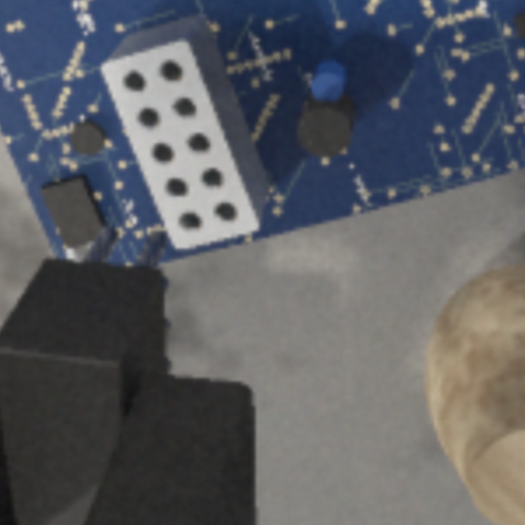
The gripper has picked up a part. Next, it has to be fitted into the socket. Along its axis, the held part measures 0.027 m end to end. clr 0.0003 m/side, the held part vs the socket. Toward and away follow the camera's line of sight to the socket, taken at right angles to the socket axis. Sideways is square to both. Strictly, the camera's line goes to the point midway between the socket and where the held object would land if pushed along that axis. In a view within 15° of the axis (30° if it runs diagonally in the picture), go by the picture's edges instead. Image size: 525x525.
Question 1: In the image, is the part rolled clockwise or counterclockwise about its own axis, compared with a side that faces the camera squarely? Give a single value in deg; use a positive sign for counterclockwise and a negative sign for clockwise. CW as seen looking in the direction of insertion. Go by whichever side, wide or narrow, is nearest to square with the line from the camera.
23

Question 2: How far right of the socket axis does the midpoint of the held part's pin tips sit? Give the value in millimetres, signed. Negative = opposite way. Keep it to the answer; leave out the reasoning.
4.3

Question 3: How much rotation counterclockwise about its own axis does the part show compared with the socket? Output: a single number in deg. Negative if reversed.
-20

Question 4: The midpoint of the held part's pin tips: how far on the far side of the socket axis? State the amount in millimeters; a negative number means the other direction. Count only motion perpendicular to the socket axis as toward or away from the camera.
4.1

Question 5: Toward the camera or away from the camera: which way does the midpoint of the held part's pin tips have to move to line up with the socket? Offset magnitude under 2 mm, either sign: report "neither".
toward
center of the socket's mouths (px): (180, 149)
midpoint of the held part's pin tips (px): (138, 321)
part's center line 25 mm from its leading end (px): (74, 467)
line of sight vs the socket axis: 26°
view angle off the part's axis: 35°
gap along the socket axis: 33.3 mm
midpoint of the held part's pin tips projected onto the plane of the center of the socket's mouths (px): (198, 188)
